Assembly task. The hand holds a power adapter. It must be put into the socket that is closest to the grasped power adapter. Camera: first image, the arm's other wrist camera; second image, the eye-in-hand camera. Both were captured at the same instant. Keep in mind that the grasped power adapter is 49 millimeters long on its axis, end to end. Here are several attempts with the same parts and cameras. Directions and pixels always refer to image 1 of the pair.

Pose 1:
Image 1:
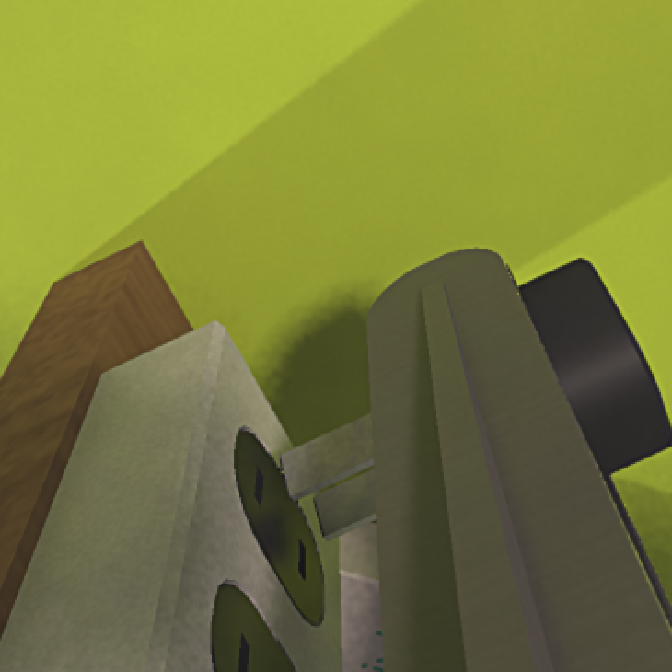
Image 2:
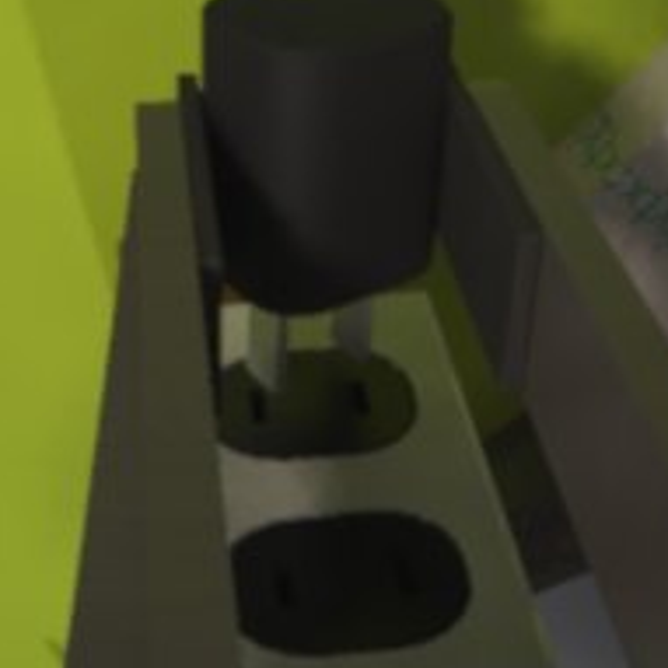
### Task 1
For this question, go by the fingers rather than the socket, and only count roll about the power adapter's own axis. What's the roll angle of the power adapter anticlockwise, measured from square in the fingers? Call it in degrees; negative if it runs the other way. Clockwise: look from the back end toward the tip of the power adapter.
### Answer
27
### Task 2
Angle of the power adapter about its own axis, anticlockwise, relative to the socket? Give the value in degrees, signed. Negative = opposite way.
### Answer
27
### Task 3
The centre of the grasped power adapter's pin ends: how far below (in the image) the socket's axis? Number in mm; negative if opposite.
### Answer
-1.6
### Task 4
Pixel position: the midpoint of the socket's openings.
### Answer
(280, 523)

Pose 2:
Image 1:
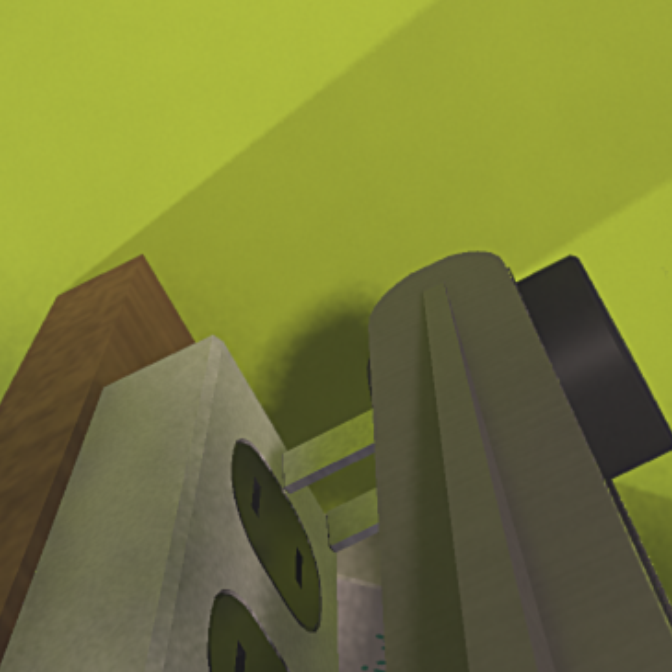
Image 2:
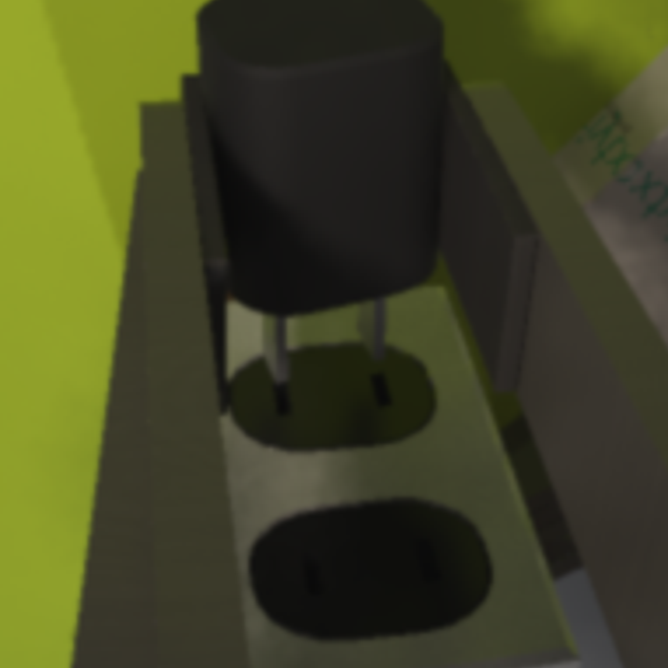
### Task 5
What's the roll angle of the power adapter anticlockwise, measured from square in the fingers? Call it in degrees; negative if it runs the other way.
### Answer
10
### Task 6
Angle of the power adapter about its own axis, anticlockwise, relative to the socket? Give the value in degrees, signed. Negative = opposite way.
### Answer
10
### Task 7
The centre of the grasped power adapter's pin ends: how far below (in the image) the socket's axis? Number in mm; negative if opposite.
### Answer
-1.7
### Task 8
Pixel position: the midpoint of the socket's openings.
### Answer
(277, 532)

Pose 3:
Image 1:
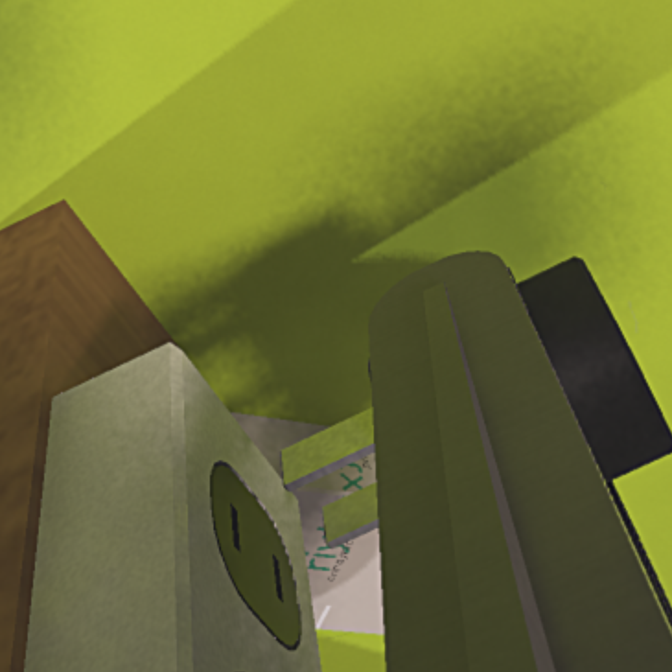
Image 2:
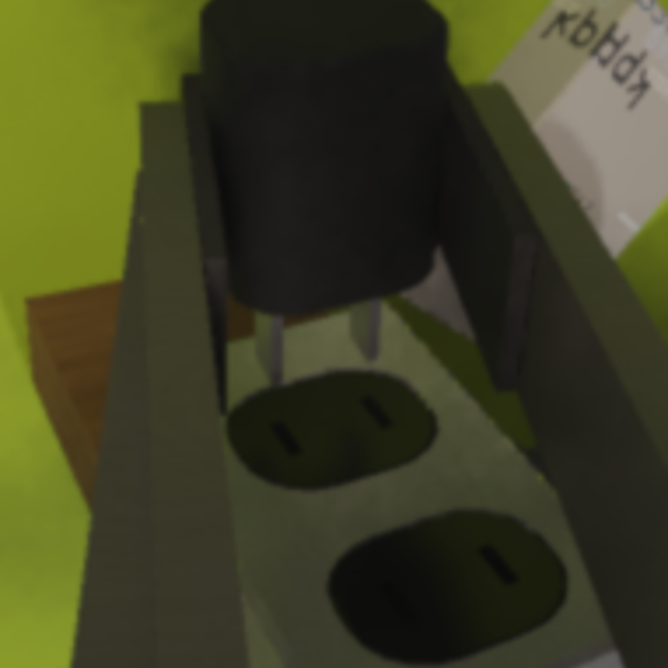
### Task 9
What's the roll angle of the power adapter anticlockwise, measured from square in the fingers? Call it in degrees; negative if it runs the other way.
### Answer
13
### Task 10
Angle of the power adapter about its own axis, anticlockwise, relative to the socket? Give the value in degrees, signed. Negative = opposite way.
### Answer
-5
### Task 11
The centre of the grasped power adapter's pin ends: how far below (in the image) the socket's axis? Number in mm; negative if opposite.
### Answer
-3.7
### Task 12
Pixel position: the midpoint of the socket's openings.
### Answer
(257, 553)

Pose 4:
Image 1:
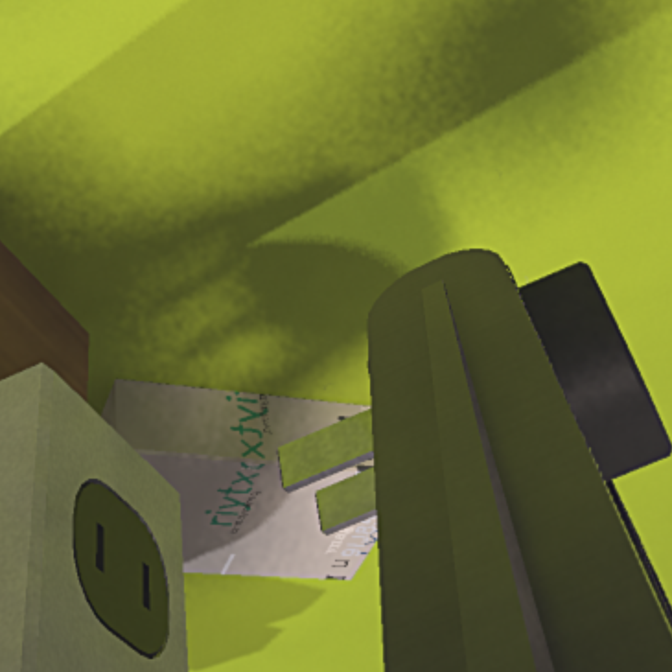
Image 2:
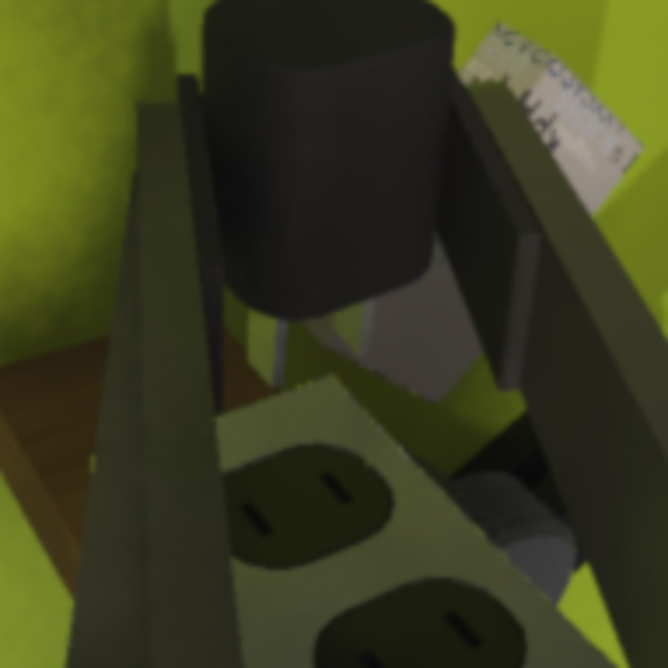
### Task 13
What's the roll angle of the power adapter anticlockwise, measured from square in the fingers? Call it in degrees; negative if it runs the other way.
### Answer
24
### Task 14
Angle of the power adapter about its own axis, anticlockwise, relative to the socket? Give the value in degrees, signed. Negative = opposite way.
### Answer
0
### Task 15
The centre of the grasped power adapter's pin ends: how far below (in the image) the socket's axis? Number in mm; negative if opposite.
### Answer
0.0
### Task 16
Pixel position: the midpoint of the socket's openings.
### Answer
(123, 566)

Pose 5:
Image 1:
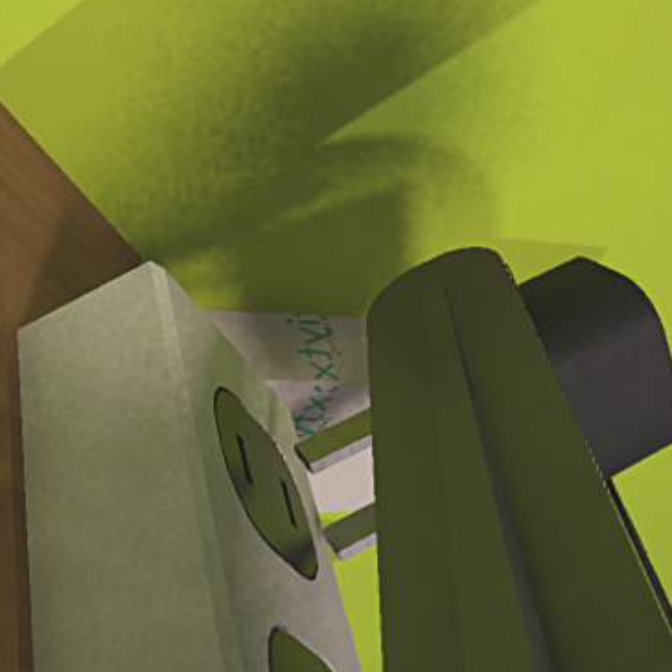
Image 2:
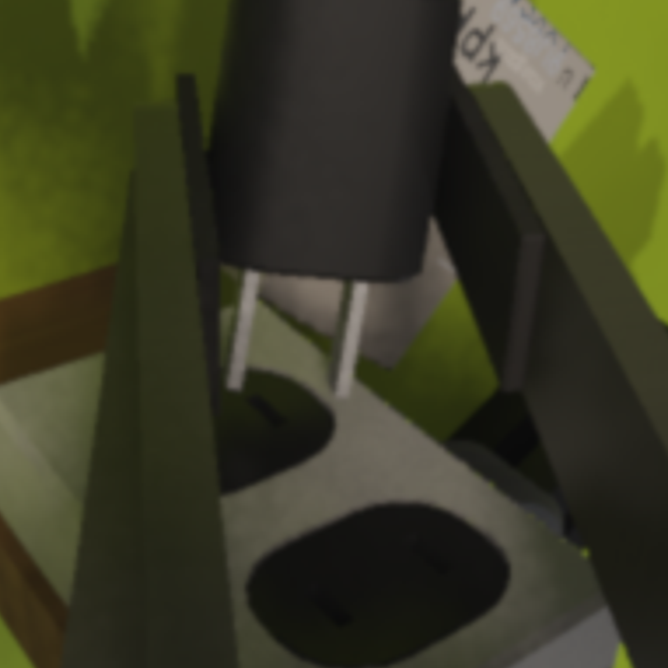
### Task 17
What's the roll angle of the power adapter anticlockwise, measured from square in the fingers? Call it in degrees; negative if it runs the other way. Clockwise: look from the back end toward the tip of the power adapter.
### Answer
1
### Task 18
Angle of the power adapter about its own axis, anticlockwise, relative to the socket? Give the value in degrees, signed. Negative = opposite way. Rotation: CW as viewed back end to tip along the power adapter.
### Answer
-27
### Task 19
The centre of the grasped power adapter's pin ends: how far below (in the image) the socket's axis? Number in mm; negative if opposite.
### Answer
4.9
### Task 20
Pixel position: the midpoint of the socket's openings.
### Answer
(267, 482)
